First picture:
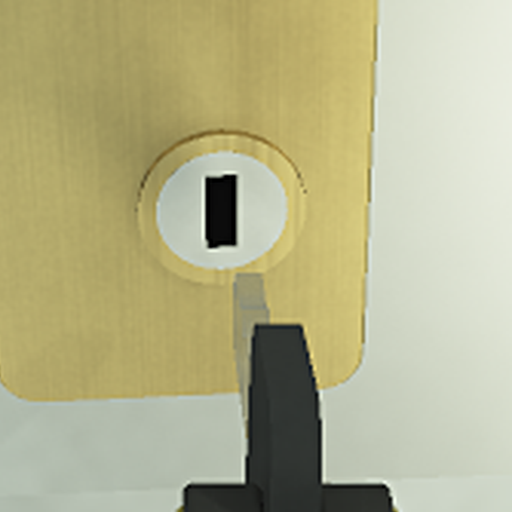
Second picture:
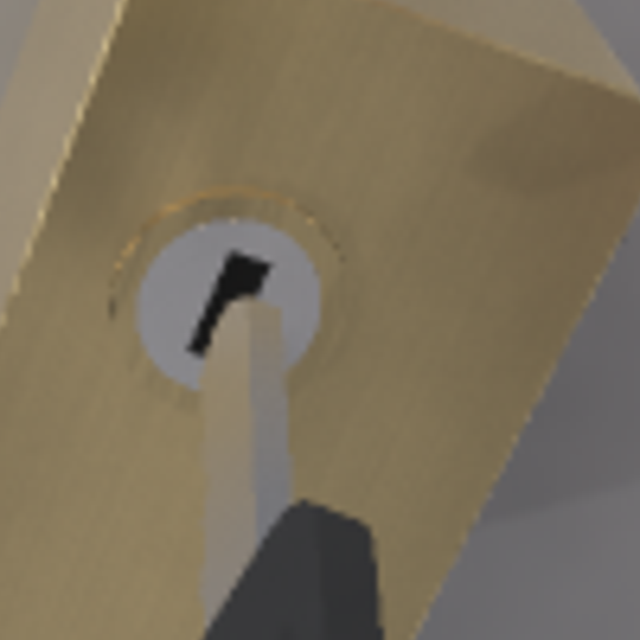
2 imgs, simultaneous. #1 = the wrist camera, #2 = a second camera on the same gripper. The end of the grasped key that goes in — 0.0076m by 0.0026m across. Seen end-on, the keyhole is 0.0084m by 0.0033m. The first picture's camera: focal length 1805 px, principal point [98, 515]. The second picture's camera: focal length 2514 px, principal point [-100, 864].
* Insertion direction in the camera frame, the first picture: [0.00, -0.61, 0.79]
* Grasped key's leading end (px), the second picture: [238, 323]
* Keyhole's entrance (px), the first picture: [221, 211]
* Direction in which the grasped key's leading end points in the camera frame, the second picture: [0.08, -0.70, 0.71]
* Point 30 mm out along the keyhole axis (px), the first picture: [239, 370]
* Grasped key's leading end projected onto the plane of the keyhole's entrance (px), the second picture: [224, 261]
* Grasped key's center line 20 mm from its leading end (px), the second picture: [243, 493]

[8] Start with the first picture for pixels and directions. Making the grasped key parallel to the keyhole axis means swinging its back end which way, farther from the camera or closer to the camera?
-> Farther

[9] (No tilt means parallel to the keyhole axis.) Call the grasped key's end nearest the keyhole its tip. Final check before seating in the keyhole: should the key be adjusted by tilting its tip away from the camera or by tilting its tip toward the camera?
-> It should be adjusted by tilting its tip 11° toward the camera.
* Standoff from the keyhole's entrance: 11.8 mm
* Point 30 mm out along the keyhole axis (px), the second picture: [267, 485]

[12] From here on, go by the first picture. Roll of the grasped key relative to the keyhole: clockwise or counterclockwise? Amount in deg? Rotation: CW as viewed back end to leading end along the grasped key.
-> 3 degrees clockwise

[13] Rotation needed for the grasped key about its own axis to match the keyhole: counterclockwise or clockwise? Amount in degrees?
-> 3 degrees counterclockwise
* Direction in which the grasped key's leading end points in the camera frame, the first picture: [0.01, -0.46, 0.89]
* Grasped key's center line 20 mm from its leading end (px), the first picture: [258, 374]
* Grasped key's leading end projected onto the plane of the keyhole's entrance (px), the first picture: [238, 238]
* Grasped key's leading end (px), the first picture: [245, 296]

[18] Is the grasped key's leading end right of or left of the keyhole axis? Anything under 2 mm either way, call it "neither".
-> neither

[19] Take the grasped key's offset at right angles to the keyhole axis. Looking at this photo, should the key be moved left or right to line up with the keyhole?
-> It should be moved left.
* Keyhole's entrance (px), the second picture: [228, 308]

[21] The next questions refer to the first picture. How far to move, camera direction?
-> 3.4 mm toward the camera.

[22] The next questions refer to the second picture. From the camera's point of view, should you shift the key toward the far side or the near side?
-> The far side
